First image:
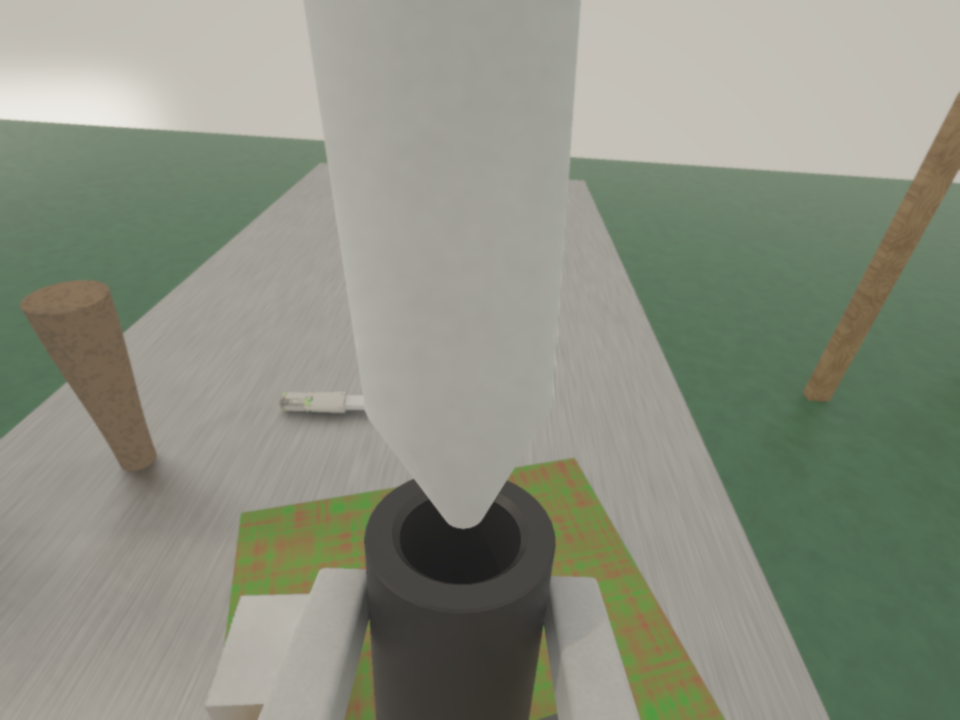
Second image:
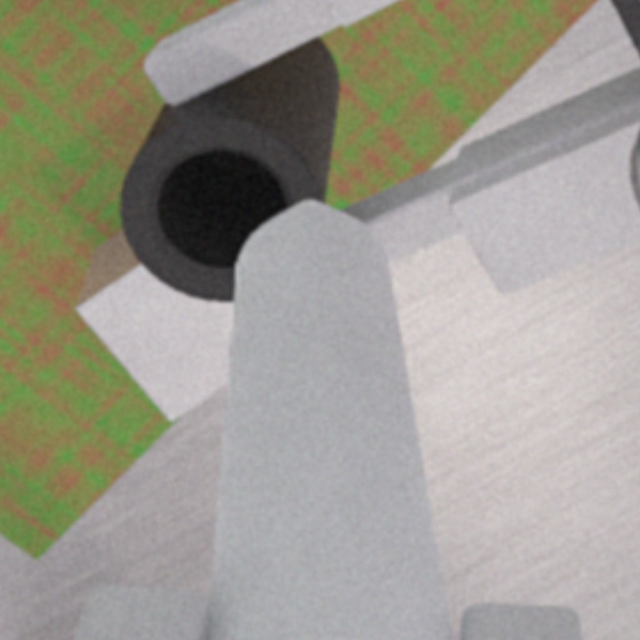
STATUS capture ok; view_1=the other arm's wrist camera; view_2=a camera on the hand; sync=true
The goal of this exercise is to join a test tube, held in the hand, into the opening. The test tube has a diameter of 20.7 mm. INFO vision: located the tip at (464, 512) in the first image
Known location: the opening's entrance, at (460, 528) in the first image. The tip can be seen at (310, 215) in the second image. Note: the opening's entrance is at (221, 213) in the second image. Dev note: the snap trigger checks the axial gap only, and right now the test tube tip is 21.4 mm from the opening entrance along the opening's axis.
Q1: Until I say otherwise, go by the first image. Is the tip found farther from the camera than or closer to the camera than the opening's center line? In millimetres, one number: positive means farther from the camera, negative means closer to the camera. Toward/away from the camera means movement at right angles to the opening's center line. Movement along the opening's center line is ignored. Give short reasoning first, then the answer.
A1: The first image: tip at (464, 512), opening at (460, 528)
The second image: tip at (310, 215), opening at (221, 213)
Let g be the gap along the axis, d the offset away from the first image's camera, and s the offset to the right in the first image
s ≈ 0.4 mm
In the first image it looks 2.0 mm out along the axis: 0.72 g + 0.7 d = 2.0
In the second image it looks 12.6 mm across the axis (right is positive): -0.67 d - 0.74 s = 12.6
Solving: g = 21.5 mm, d = -19.2 mm
Answer: -19.2
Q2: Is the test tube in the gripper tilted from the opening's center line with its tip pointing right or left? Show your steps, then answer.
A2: Tip at (464, 512)
50 mm back along its center line: (446, 65)
If it were straight, that would be at (484, 67)
The difference has a component of 37.5 px left
At about 12.03 px/mm, that's 37.5 / 12.03 = 3.1 mm
Its tail end leans asin(3.1 / 50) = 4° that way, so its tip points right
Answer: Right
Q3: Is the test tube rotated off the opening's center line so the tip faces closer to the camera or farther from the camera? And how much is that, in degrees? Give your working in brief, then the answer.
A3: If it were straight, the test tube would be seen about 47° from end-on
It's seen about 44° from end-on
Its tail end leans 47 - 44 = 3° closer to the camera, so its tip points farther from the camera
Answer: Farther, 3 deg
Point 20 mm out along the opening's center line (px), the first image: (465, 435)
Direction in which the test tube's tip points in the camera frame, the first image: [0.01, 0.87, 0.50]
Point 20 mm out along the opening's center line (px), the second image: (202, 269)
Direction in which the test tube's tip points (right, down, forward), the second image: [-0.11, -0.33, 0.94]
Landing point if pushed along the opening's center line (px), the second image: (319, 160)
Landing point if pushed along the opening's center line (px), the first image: (458, 624)
